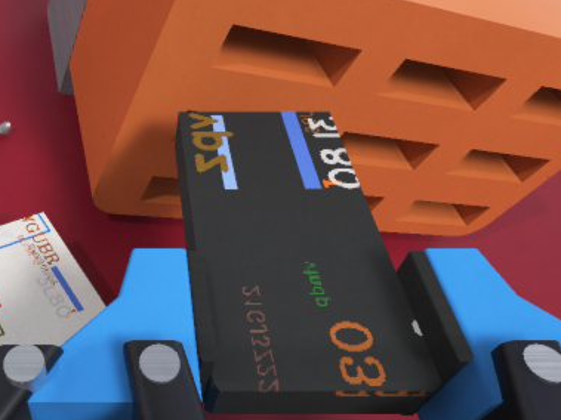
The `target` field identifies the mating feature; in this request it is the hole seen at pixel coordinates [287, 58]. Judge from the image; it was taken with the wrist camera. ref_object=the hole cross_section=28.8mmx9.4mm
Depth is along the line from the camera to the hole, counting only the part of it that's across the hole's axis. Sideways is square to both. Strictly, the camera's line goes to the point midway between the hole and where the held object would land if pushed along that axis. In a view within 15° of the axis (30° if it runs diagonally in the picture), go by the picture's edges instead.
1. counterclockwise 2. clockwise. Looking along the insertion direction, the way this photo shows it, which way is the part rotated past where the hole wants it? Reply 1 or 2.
1
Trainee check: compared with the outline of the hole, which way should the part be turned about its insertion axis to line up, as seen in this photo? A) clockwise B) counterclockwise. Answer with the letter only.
A
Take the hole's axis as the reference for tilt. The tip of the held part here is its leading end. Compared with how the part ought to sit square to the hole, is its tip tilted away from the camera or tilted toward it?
Away from the camera
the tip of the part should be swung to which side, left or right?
left
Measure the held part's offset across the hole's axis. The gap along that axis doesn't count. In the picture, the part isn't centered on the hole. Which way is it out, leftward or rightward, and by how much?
Leftward, 11.8 mm
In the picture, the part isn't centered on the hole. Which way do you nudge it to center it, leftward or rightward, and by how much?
Rightward, 11.8 mm
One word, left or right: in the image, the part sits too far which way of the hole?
left
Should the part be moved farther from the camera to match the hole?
No
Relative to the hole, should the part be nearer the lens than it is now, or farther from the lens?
Nearer
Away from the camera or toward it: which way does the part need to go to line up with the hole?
toward
